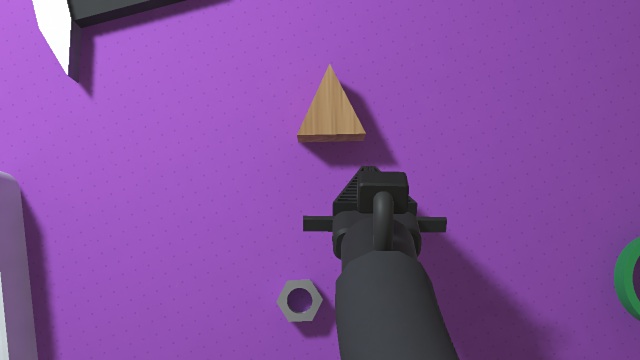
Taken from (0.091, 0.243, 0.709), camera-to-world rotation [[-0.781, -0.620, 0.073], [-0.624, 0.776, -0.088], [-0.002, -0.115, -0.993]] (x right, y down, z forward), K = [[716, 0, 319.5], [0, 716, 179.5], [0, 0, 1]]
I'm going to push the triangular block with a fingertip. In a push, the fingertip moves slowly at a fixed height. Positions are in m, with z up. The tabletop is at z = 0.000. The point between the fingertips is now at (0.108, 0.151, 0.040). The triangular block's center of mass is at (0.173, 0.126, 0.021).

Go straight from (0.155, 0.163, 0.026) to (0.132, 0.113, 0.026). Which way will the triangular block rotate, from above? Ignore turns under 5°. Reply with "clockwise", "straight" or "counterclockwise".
counterclockwise
